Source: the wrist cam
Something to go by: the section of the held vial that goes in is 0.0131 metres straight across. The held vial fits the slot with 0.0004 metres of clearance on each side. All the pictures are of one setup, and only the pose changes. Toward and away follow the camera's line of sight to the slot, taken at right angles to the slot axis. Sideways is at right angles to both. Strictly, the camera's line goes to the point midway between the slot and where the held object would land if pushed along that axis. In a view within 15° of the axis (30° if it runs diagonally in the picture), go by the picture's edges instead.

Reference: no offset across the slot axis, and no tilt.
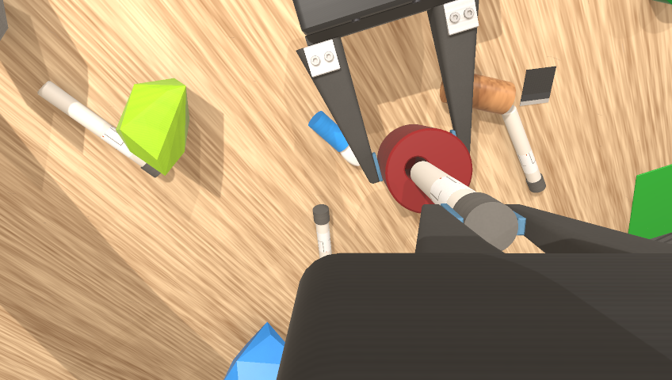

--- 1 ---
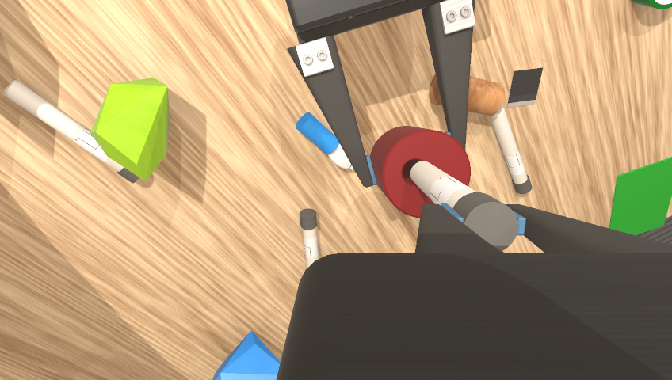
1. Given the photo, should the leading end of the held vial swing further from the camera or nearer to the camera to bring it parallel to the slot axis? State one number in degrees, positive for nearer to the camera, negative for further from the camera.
3
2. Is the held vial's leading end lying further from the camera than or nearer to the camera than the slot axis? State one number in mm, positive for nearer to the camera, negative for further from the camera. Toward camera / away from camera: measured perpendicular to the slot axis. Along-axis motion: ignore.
-1.7

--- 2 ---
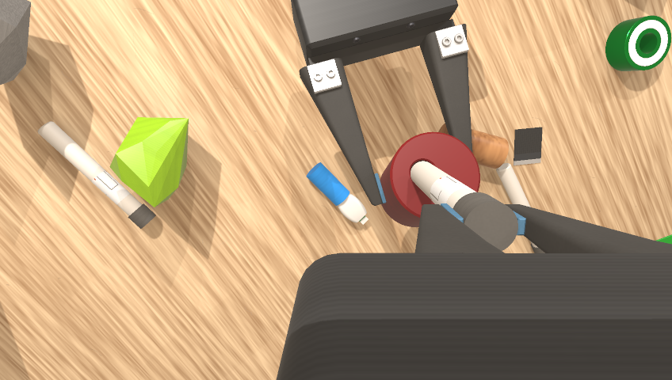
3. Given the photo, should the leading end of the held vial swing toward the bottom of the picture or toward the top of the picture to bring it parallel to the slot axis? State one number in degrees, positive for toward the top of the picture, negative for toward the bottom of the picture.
-20
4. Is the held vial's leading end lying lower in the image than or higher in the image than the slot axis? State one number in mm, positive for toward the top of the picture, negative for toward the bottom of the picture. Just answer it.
-1.5

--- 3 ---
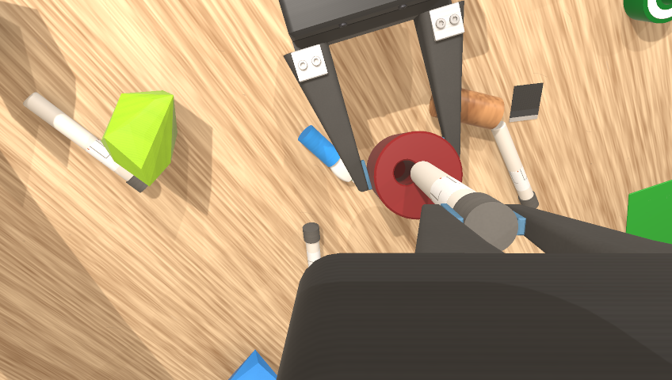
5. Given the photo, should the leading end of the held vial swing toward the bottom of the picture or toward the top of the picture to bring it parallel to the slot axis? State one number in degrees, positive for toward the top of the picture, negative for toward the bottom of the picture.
-5
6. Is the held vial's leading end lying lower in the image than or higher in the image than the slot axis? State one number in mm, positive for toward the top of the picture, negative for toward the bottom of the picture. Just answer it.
0.4

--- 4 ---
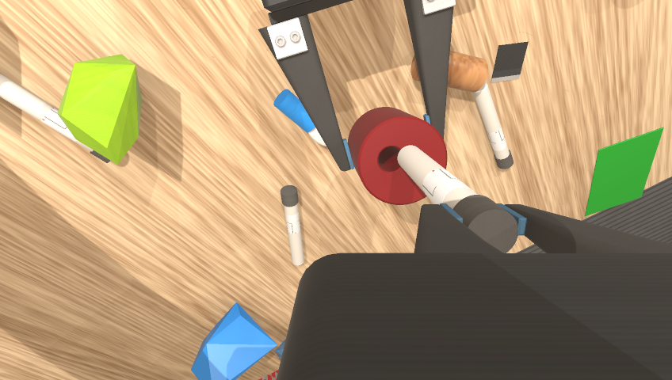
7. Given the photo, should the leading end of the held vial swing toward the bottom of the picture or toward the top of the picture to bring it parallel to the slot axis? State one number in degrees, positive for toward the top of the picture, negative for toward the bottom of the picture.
-1
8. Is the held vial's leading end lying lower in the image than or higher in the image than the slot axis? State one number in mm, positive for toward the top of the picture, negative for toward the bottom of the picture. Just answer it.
2.4

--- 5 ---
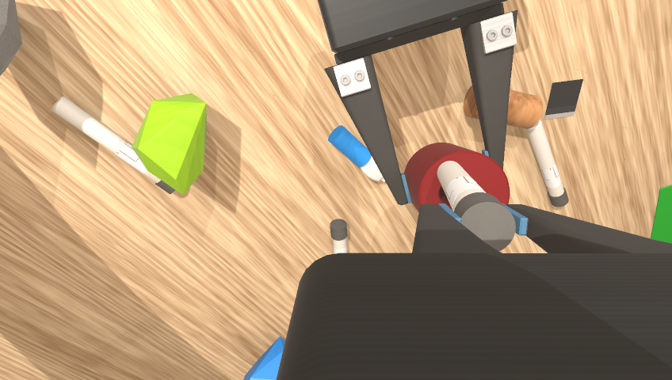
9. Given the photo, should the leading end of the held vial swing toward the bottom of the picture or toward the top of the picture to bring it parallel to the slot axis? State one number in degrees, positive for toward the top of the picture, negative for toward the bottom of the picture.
0
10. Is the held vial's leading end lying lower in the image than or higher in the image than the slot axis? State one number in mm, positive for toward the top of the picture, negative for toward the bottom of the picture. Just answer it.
11.9

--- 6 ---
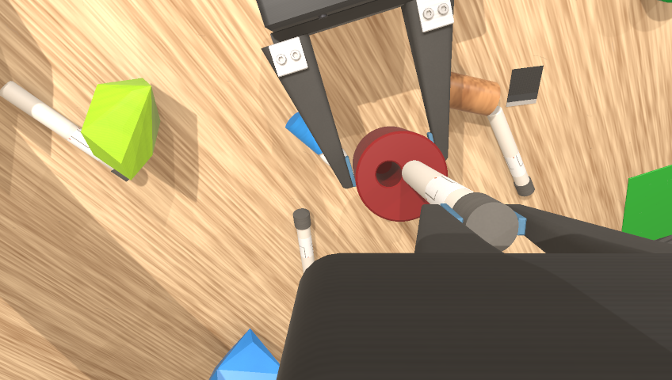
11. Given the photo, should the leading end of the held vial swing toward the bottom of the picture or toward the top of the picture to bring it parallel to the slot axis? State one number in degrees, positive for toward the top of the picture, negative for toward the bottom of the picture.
0
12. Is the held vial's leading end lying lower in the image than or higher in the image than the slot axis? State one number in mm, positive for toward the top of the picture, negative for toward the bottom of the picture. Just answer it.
1.3

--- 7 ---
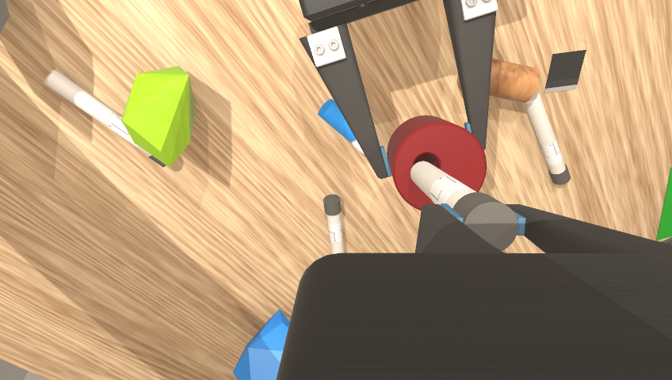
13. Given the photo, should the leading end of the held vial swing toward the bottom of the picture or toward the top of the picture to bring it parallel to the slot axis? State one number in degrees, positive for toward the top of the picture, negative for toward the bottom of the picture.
3
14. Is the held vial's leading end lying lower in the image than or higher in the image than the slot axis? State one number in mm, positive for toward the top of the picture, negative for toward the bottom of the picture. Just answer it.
-3.5
